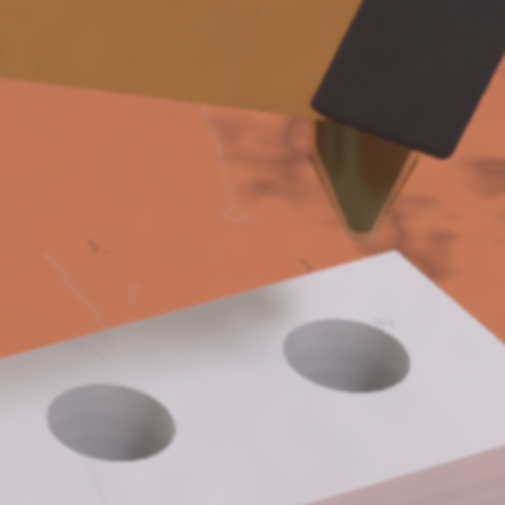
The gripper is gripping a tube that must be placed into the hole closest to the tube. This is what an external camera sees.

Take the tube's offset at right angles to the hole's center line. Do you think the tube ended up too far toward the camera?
Yes

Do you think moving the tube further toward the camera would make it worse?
Yes

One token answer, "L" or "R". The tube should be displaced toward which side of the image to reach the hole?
R

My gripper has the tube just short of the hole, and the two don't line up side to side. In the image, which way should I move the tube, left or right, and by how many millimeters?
Right, 0.7 mm

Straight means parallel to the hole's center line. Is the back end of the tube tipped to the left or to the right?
left

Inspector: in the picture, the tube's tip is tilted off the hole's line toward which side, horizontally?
Right
